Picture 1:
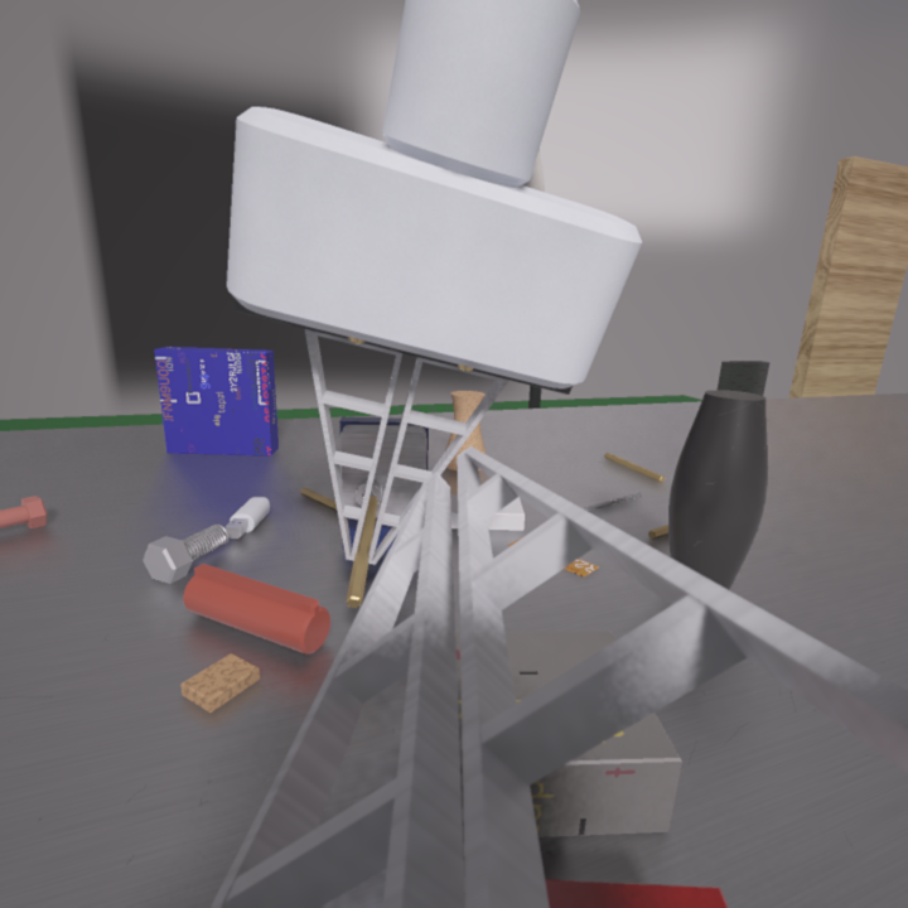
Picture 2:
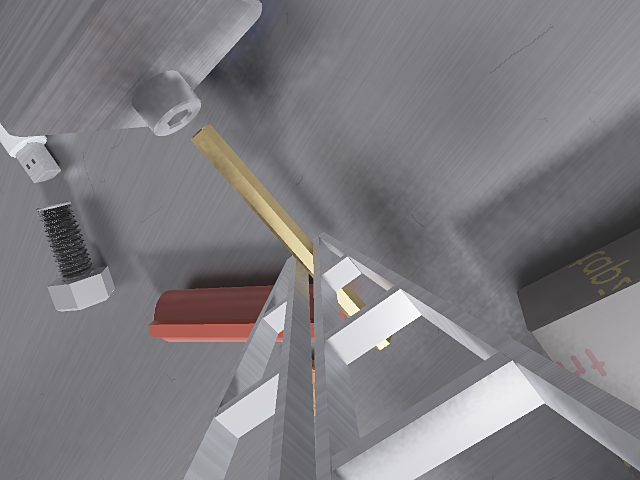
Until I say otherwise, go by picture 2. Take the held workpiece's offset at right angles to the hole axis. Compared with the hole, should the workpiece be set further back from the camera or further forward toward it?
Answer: Further back
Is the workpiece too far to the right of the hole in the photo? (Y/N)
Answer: Y
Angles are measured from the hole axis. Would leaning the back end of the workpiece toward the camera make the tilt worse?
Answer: No
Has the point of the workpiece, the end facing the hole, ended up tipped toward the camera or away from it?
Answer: Toward the camera
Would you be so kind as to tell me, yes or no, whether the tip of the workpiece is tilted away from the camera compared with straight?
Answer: No
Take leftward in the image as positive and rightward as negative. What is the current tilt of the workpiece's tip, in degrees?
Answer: 3.4°
